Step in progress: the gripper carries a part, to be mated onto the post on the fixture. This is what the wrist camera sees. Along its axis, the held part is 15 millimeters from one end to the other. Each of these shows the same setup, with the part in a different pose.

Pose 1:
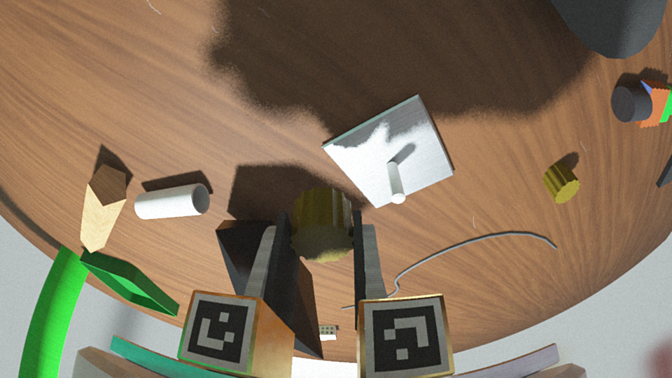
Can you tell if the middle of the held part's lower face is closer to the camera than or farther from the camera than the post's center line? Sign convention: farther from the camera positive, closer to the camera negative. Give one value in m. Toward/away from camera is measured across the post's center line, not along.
-0.0064
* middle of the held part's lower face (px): (322, 208)
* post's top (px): (398, 200)
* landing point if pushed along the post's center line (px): (323, 193)
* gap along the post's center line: 0.0067 m

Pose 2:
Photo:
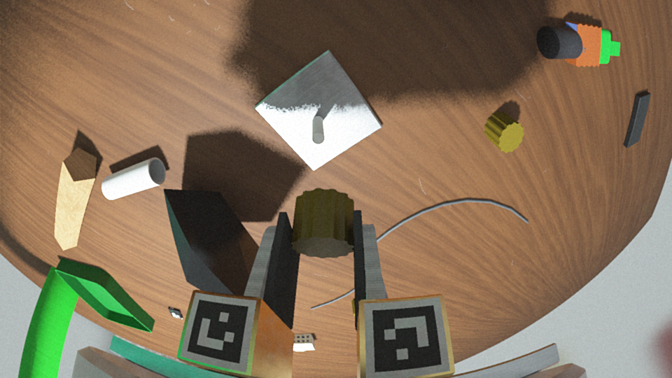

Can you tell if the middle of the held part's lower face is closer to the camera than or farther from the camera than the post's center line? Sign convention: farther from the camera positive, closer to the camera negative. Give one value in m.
+0.0089
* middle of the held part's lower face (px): (324, 204)
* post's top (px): (318, 139)
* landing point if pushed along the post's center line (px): (321, 158)
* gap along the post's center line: 0.0283 m

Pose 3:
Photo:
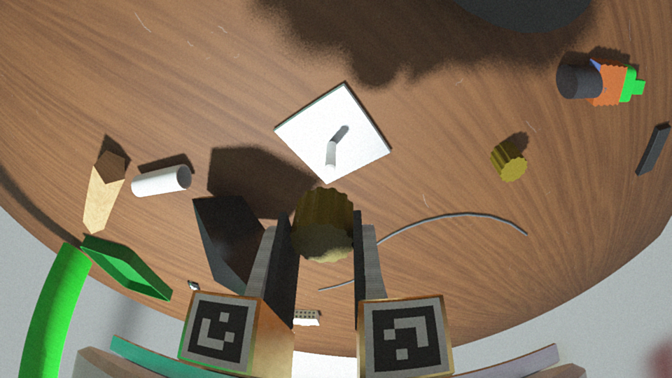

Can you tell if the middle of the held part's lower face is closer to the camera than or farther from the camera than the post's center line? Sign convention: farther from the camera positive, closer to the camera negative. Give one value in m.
-0.0091
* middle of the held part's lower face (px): (325, 208)
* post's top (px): (330, 170)
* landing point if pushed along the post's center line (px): (328, 153)
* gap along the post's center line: 0.0302 m

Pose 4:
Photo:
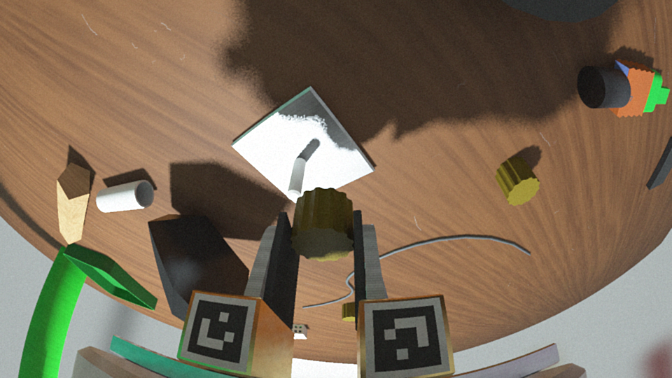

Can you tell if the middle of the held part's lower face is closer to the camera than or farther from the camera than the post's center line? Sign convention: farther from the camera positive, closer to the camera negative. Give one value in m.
-0.0035
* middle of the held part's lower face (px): (324, 206)
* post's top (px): (293, 196)
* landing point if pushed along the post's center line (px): (325, 193)
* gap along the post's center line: 0.0059 m

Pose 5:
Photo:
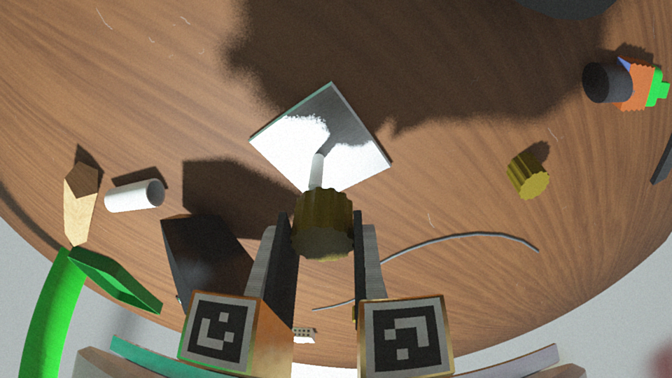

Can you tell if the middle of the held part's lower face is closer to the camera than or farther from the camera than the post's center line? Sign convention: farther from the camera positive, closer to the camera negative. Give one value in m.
-0.0006
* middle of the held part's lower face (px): (324, 207)
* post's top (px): (314, 190)
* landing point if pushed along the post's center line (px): (325, 190)
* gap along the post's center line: 0.0079 m

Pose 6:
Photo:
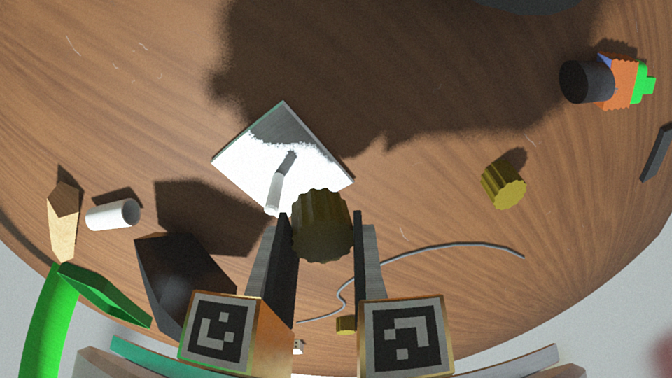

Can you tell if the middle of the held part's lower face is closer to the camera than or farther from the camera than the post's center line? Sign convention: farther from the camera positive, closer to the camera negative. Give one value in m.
-0.0057
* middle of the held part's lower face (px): (318, 210)
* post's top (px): (270, 211)
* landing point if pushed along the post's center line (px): (319, 206)
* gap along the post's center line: 0.0019 m

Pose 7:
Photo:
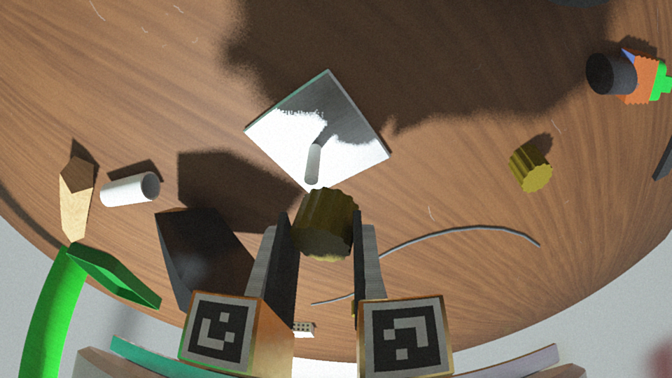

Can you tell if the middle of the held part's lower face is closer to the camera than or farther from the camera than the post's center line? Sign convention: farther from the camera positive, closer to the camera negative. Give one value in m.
+0.0029
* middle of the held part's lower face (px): (330, 207)
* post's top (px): (310, 181)
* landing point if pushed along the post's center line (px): (331, 189)
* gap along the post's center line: 0.0081 m

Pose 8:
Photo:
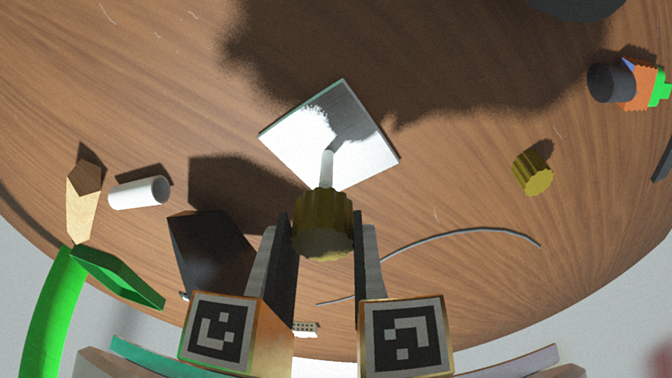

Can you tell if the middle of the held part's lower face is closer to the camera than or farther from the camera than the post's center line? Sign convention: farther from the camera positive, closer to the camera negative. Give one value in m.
0.0000
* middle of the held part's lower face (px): (324, 206)
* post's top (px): (325, 187)
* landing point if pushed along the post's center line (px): (325, 187)
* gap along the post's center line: 0.0091 m
